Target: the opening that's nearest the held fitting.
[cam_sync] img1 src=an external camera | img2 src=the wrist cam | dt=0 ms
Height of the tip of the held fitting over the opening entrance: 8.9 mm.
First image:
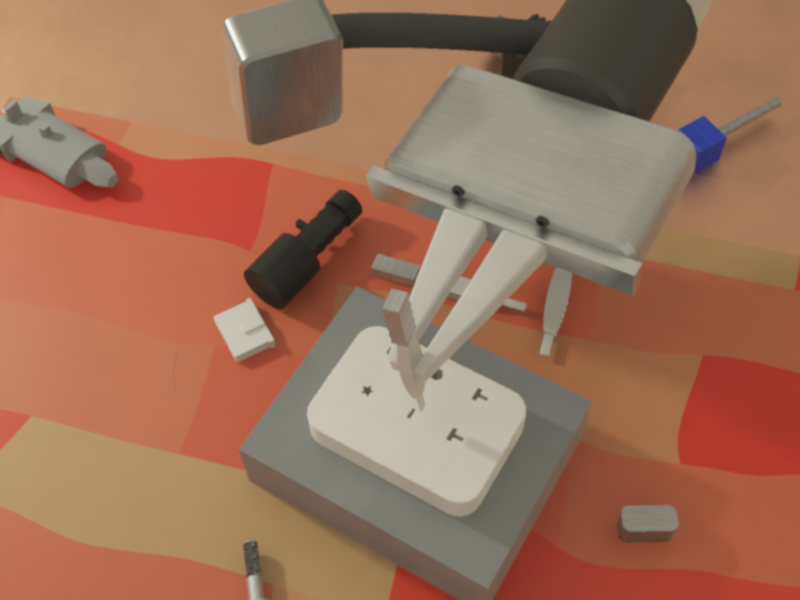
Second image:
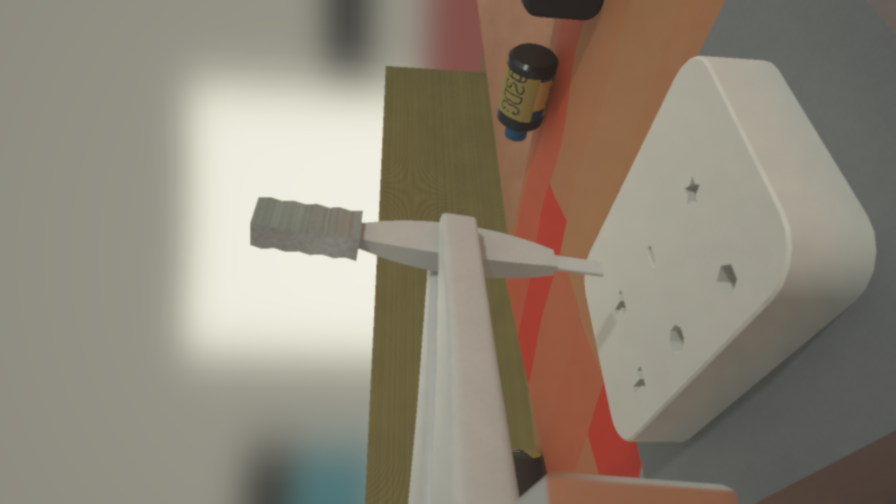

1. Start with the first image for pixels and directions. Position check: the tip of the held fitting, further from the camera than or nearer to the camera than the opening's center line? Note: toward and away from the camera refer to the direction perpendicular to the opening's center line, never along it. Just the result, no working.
nearer
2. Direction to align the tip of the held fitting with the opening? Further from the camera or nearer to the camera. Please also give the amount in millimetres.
further, 2.5 mm
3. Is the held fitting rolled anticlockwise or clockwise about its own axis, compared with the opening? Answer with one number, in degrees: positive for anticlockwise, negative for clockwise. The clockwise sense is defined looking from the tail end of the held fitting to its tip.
10
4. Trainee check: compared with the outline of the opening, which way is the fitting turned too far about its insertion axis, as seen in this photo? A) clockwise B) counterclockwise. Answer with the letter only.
B
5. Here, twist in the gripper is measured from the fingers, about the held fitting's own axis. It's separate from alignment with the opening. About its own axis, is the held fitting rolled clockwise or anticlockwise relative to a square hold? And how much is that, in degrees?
anticlockwise, 10°
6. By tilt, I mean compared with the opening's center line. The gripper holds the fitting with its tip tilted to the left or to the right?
The tip is tilted to the right.
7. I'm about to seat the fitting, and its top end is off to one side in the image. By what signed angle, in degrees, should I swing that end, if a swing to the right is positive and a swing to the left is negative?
7°
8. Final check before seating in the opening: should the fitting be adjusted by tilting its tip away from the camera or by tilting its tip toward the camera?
It should be adjusted by tilting its tip 2° away from the camera.
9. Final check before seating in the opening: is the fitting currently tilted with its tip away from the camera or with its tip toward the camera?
It is tilted with its tip 2° toward the camera.
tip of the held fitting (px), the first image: (422,408)
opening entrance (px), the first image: (411,413)
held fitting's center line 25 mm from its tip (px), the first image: (413,373)
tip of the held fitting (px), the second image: (601,269)
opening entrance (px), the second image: (651,256)
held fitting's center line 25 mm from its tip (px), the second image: (485,253)
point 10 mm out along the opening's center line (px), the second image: (603,254)
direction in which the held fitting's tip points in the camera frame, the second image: [0.98, 0.13, 0.17]
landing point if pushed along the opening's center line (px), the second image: (642,270)
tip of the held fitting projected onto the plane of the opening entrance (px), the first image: (422,419)
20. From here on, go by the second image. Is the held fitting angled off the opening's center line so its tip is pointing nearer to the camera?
no
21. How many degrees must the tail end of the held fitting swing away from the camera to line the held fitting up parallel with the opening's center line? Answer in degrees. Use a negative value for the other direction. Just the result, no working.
4
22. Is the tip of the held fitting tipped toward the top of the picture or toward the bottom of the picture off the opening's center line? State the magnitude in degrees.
down, 6°
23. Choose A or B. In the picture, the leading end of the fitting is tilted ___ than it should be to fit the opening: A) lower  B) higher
A
